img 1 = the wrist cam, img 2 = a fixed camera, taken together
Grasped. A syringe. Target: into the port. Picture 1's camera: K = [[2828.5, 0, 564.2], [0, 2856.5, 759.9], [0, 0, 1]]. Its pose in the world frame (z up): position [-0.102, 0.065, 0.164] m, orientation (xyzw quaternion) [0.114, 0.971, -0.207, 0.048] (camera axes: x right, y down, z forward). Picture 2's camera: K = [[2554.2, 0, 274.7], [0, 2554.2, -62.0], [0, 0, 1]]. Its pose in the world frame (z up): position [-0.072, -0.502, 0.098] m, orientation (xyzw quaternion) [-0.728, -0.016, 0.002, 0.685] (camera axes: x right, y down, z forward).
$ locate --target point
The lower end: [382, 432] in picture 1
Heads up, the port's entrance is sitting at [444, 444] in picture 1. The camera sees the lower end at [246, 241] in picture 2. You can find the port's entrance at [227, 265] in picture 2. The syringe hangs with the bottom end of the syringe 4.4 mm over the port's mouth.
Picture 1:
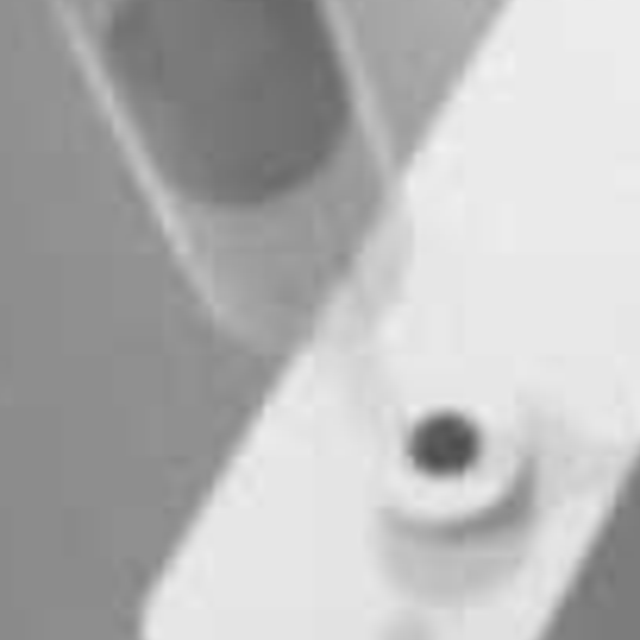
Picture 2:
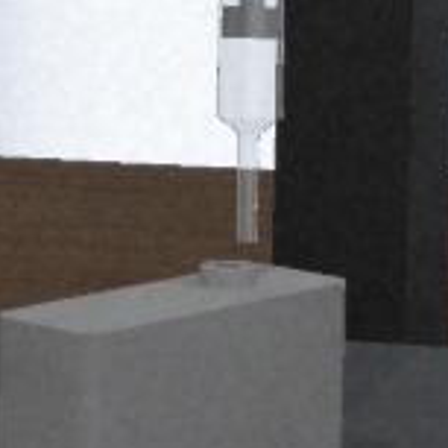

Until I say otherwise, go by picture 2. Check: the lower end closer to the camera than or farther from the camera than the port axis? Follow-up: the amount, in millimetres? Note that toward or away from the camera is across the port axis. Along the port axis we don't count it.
0.6 mm farther
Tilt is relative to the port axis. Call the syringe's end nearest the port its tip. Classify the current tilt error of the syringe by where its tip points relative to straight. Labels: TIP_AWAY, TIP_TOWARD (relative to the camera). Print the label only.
TIP_TOWARD
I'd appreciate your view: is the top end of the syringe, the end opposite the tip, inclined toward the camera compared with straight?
No
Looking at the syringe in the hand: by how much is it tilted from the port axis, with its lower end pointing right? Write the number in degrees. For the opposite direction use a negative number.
0
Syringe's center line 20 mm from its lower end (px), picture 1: [317, 280]
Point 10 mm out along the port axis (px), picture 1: [415, 363]
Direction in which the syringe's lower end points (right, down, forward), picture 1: [0.12, 0.31, 0.94]
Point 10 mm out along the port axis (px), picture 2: [228, 212]
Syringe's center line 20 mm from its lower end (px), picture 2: [248, 134]
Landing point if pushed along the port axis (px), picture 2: [246, 265]
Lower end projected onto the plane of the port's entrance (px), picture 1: [396, 466]
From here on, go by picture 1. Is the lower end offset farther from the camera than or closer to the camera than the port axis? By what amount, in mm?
0.2 mm closer
